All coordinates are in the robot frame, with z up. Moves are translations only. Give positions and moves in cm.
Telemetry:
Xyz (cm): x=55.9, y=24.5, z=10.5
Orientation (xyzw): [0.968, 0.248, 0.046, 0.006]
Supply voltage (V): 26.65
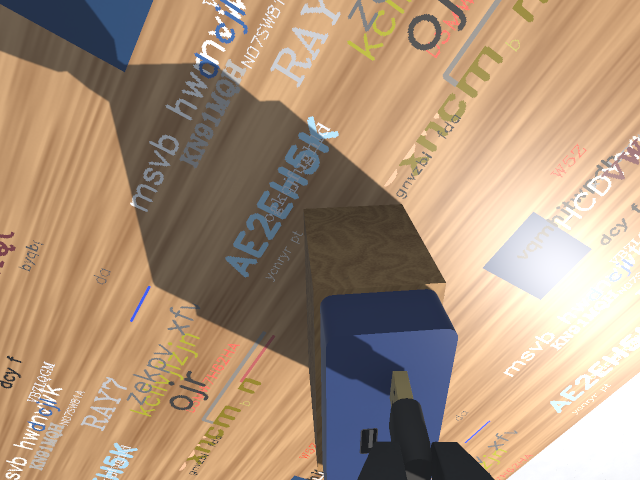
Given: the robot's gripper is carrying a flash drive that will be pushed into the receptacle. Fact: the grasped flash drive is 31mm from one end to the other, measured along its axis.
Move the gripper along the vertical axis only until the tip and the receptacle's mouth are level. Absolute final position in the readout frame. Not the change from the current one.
x=55.9, y=24.5, z=10.4
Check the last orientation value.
[0.968, 0.248, 0.046, 0.006]
